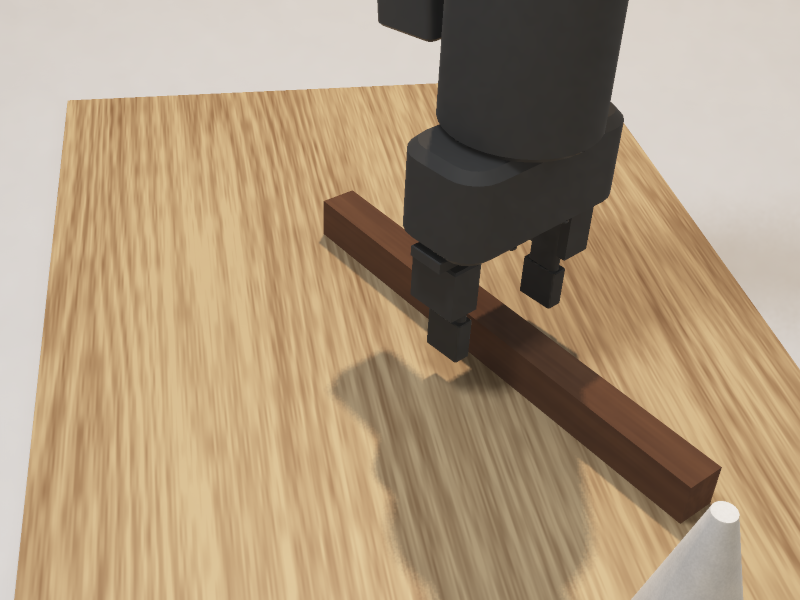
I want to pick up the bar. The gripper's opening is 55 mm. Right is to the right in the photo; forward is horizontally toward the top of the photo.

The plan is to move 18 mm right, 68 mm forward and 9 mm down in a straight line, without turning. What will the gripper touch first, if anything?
The bar
